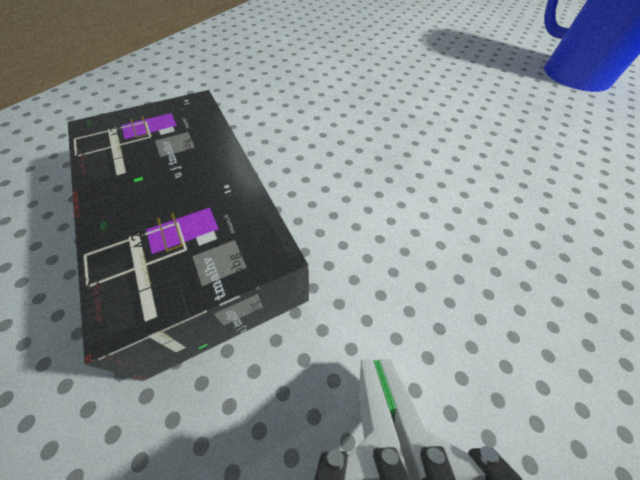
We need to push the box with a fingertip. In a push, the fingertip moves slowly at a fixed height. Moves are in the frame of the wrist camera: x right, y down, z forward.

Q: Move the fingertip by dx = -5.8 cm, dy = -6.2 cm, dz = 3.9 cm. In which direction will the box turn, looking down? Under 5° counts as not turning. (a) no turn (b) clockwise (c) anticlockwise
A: c
